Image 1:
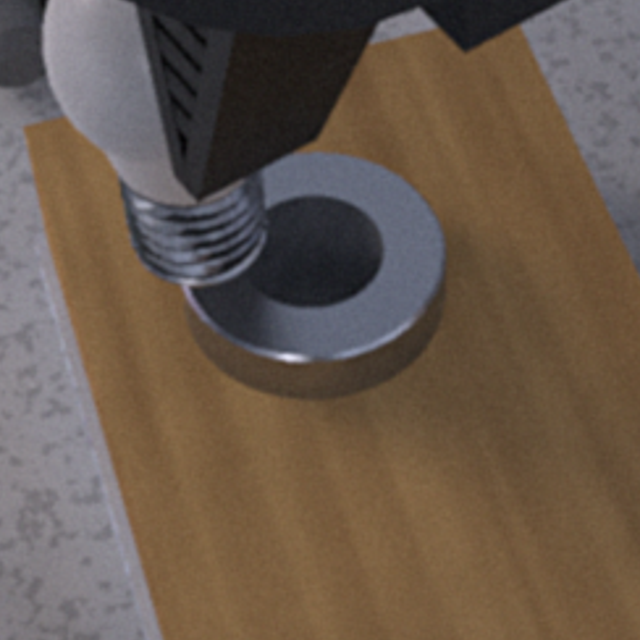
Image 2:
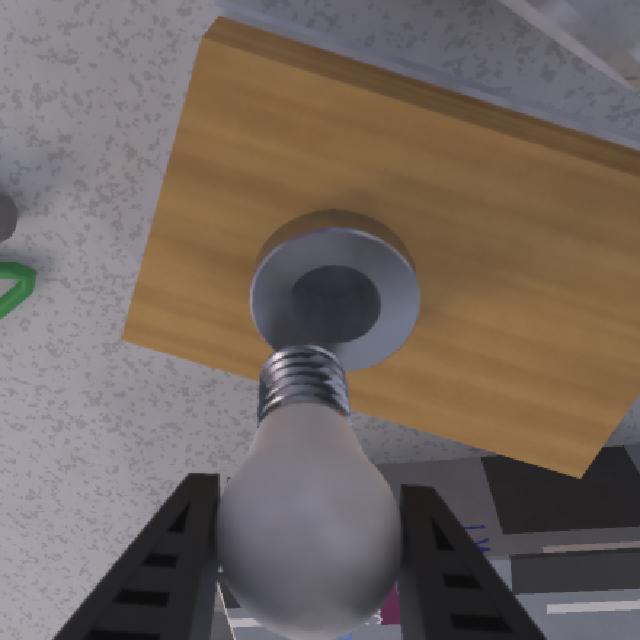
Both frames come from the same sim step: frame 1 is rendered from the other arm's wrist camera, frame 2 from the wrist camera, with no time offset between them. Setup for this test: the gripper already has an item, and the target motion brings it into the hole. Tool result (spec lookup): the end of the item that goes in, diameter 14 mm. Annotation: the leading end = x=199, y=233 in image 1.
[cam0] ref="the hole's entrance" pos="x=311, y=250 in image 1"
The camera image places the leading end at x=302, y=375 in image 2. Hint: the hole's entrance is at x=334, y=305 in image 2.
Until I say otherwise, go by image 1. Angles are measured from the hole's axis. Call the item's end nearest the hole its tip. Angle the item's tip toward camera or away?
toward
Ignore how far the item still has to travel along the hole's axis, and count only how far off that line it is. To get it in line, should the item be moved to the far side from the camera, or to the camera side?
To the far side from the camera, 0.7 mm.
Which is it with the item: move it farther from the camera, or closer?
Move it farther from the camera, 0.7 mm.
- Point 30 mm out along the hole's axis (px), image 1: x=298, y=44
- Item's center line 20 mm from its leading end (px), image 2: x=306, y=475
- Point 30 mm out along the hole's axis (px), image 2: x=339, y=440
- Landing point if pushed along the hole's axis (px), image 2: x=303, y=355
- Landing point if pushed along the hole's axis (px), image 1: x=203, y=266
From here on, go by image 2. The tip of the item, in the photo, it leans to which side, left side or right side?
left
